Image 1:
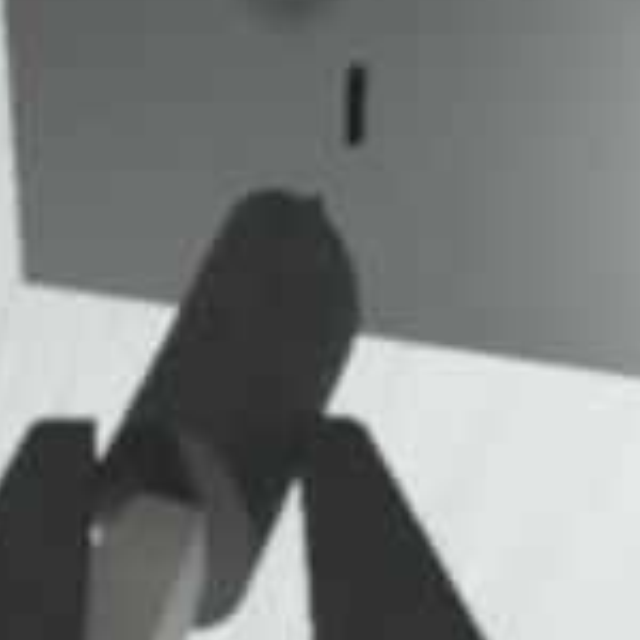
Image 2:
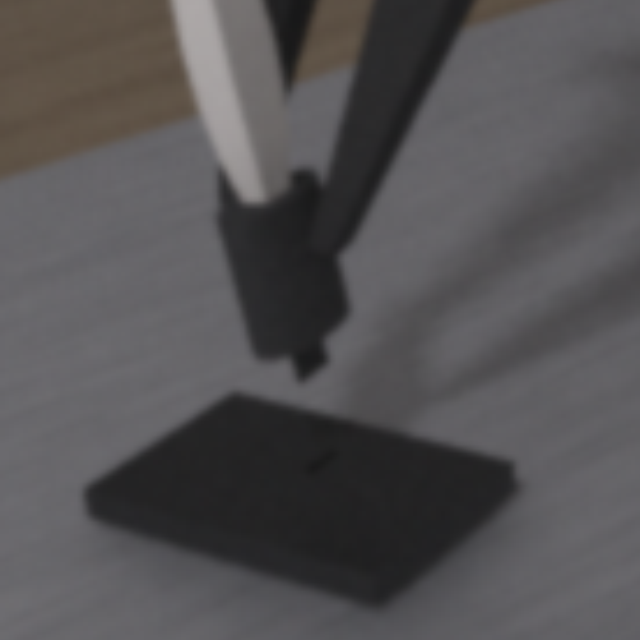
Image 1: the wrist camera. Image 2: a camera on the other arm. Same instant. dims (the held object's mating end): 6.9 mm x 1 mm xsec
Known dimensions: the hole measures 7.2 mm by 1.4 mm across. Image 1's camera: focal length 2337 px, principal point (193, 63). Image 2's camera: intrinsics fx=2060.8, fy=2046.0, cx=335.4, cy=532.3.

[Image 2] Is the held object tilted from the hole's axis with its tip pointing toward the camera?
yes

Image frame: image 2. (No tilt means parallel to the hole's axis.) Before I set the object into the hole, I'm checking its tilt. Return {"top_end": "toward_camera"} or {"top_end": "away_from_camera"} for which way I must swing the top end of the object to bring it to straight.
{"top_end": "toward_camera"}

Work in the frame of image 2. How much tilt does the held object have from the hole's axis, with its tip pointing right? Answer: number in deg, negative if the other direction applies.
8

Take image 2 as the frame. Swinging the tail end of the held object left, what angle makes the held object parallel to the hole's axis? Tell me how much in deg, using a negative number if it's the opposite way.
-8
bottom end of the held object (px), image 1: (317, 230)
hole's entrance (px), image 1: (355, 105)
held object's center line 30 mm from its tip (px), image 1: (144, 588)
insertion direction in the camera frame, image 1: [0.23, -0.58, 0.78]
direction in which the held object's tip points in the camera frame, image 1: [0.35, -0.61, 0.71]
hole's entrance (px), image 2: (322, 461)
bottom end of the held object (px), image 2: (313, 372)
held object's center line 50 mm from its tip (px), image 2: (220, 12)
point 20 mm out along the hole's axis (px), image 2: (309, 330)
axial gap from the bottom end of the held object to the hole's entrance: 13.6 mm
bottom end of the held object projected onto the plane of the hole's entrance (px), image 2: (322, 461)
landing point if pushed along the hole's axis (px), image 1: (354, 104)

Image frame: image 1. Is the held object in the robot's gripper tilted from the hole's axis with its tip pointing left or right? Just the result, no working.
right

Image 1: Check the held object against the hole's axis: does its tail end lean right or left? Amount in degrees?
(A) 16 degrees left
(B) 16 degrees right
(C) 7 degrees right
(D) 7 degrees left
D
